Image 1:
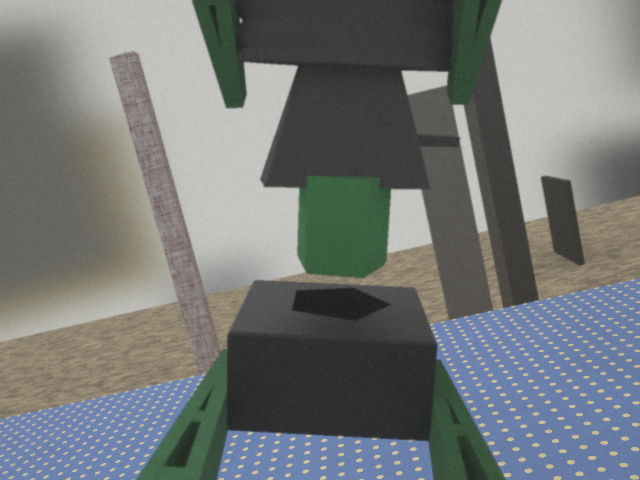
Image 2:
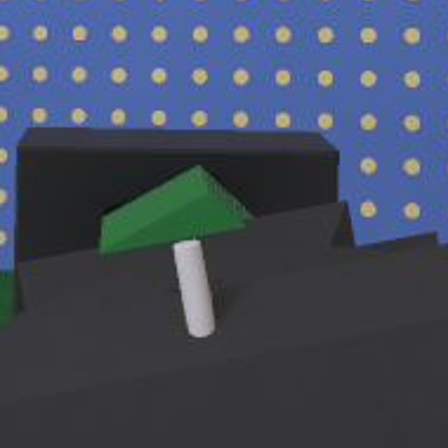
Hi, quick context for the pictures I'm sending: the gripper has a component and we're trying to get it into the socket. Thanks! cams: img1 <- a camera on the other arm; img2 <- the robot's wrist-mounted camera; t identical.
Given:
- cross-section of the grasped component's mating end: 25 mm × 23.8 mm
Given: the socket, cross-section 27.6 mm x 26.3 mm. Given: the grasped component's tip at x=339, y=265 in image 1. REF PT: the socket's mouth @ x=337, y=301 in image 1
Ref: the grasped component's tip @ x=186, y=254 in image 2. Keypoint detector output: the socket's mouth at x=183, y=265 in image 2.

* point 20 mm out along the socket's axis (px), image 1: x=341, y=229
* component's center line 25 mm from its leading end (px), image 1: x=343, y=173
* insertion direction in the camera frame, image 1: [-0.04, 0.97, 0.22]
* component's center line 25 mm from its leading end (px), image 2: x=194, y=296
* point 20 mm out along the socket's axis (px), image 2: x=188, y=297
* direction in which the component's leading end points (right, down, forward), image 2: [-0.04, -0.01, 1.00]
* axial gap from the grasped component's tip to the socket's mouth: 9.1 mm
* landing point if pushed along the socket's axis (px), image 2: x=184, y=242
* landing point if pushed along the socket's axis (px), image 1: x=338, y=297

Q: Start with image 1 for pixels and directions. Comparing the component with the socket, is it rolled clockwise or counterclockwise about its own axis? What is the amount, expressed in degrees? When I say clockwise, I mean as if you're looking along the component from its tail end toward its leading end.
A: 12° counterclockwise

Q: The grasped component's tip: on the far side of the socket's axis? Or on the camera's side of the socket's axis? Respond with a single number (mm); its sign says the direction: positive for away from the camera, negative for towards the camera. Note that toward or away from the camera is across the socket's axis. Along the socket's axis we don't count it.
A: 3.5

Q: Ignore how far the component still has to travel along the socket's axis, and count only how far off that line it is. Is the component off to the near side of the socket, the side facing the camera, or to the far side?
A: far

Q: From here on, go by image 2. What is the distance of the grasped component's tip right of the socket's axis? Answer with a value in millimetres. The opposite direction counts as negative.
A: 0.2
